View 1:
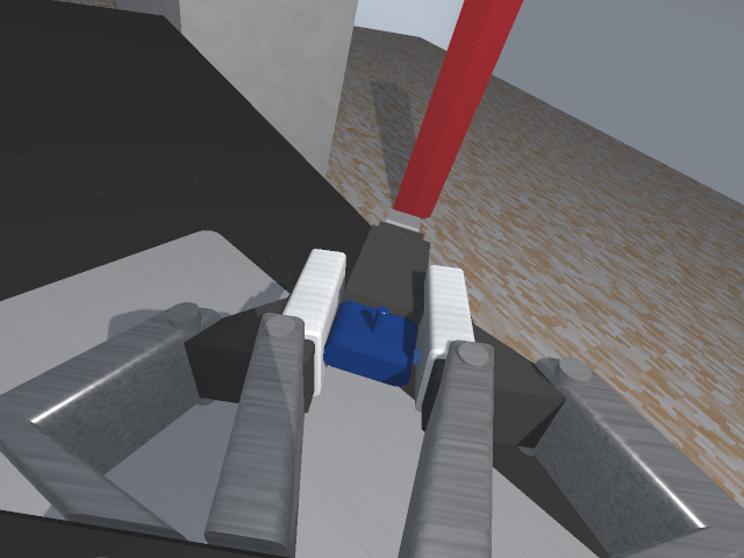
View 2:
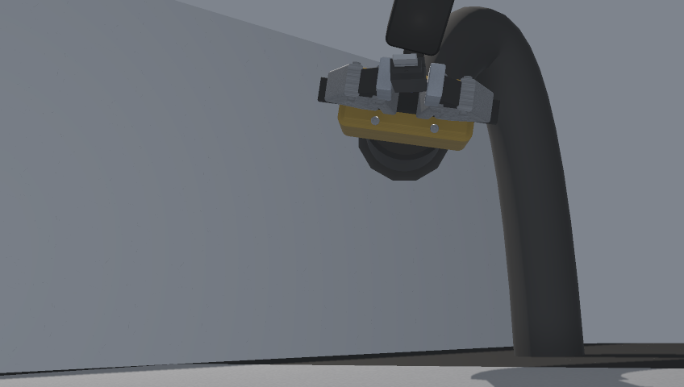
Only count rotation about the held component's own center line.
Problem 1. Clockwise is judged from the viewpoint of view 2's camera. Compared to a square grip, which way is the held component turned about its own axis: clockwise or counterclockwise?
Counterclockwise

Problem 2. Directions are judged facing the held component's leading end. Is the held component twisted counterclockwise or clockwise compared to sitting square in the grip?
Counterclockwise

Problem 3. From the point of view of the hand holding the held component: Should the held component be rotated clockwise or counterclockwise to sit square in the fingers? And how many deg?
Counterclockwise, 9°

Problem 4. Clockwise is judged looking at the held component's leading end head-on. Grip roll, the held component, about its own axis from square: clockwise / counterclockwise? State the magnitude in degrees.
Counterclockwise, 9°
